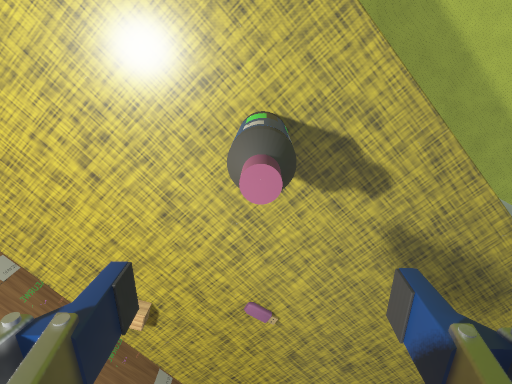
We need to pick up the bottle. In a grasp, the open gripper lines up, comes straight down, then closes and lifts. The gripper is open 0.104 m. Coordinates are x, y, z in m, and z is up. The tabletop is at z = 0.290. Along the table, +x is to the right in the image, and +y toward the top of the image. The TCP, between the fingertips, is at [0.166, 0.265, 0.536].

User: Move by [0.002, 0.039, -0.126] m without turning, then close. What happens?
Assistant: It slips out of the fingers as they lift.

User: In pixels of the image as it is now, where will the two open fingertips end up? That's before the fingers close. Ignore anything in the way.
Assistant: [197, 134] and [337, 136]

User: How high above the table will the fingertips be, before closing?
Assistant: 0.120 m
